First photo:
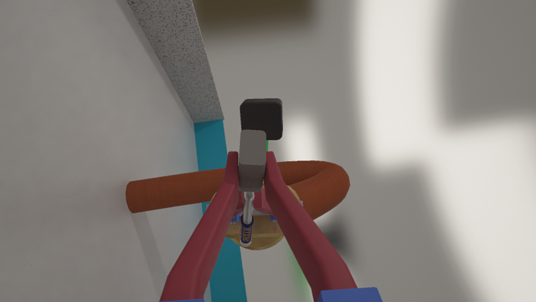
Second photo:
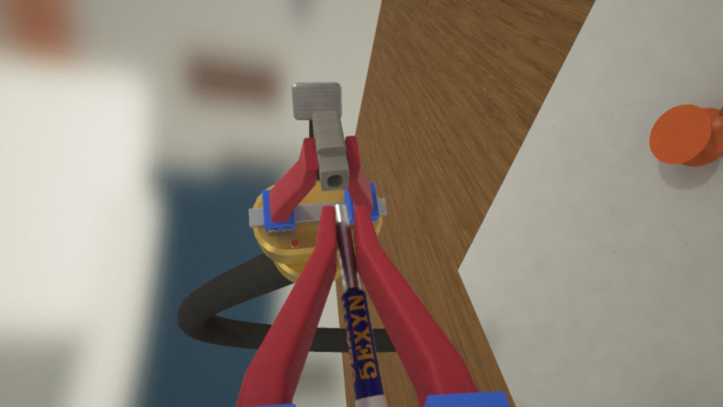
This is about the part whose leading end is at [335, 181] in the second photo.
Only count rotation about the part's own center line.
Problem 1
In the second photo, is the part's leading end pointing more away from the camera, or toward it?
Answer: Toward
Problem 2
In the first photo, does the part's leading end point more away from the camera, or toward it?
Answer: Away
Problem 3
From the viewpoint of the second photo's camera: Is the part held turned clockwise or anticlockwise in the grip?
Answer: Anticlockwise
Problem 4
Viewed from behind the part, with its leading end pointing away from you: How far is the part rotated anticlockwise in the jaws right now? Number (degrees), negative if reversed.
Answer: -4
